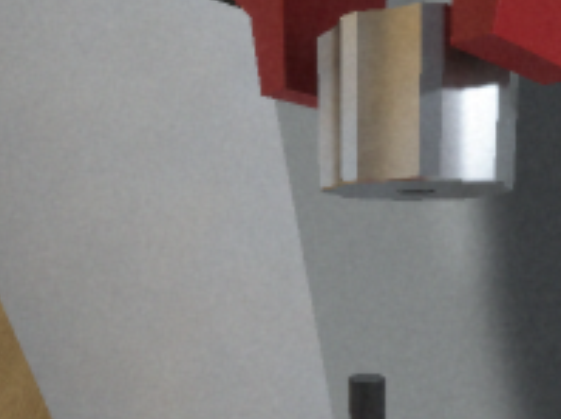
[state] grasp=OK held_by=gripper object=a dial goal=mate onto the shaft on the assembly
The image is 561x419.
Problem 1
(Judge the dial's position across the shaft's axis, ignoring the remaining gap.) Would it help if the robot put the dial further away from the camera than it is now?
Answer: No
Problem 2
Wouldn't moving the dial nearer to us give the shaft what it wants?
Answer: Yes
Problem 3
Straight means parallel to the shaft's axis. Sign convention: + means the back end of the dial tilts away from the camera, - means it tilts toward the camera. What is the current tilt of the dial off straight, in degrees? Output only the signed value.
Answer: +5.2
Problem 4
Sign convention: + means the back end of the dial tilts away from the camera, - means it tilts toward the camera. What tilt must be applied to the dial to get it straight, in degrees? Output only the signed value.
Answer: -5.2
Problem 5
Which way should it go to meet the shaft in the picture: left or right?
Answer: Left
